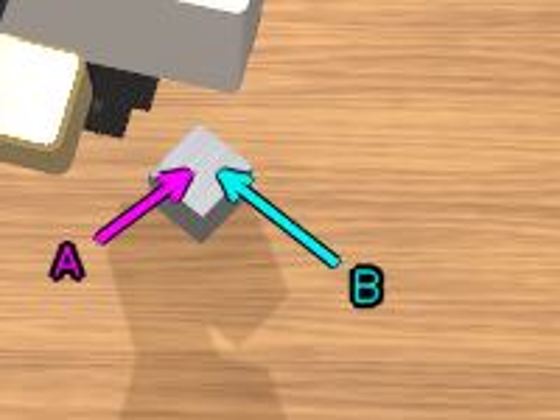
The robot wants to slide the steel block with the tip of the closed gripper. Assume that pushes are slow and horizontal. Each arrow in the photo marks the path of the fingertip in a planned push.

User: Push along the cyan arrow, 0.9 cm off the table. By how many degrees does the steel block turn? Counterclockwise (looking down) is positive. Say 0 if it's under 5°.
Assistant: 32
